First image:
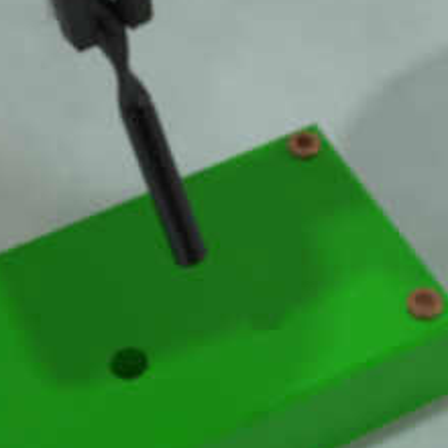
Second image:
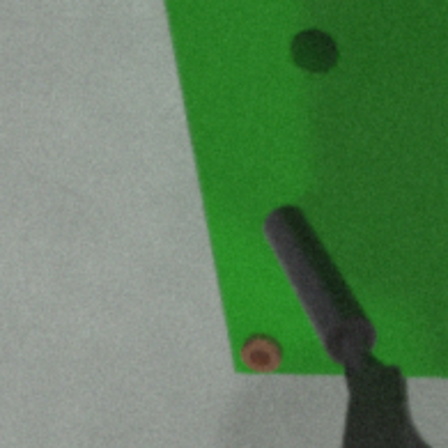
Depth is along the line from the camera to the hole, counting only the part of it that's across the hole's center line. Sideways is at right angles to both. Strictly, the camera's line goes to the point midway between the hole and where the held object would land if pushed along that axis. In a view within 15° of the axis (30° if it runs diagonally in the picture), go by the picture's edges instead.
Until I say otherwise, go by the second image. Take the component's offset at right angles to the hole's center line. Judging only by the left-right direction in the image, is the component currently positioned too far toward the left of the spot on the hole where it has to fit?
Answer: No
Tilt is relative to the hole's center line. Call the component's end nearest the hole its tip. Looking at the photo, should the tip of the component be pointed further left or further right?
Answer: It should be pointed further right.
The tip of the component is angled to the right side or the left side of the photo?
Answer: It is angled to the left side.
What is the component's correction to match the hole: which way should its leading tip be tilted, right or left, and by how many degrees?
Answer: Right, 23.5 degrees
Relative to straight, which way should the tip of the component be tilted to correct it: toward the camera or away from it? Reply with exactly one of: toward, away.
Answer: toward
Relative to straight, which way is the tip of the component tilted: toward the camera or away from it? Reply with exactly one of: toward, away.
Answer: away
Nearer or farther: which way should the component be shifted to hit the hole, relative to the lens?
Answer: Nearer
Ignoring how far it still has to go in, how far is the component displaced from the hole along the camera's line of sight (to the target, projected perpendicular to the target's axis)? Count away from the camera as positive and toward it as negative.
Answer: +11 mm
